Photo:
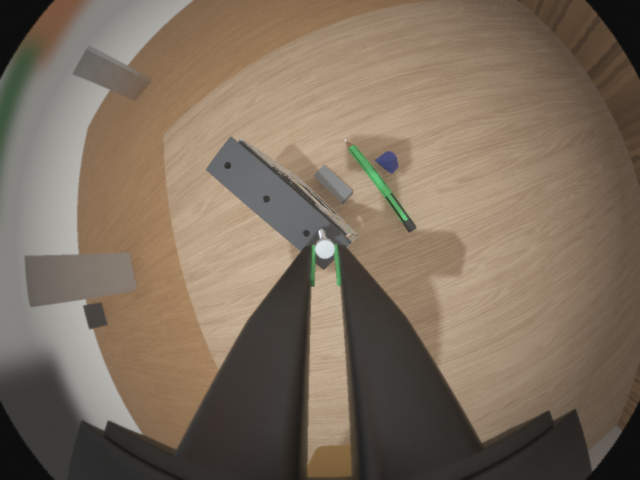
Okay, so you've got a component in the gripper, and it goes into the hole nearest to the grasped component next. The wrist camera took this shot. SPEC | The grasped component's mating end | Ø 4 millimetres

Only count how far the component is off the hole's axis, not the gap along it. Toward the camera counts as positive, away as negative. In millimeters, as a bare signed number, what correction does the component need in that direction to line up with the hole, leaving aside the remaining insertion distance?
-1.9
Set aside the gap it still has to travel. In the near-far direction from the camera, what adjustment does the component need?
Move it farther from the camera.
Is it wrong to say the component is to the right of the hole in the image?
No
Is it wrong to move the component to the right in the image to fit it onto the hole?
Yes
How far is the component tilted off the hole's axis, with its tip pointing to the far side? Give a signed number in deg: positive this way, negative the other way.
0
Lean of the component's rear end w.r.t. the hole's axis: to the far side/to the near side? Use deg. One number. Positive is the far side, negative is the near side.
0
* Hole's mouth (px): (306, 233)
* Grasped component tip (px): (321, 231)
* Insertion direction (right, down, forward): [-0.05, -0.31, 0.95]
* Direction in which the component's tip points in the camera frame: [-0.05, -0.31, 0.95]
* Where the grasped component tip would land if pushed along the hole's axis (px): (321, 229)
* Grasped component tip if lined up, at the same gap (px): (306, 236)
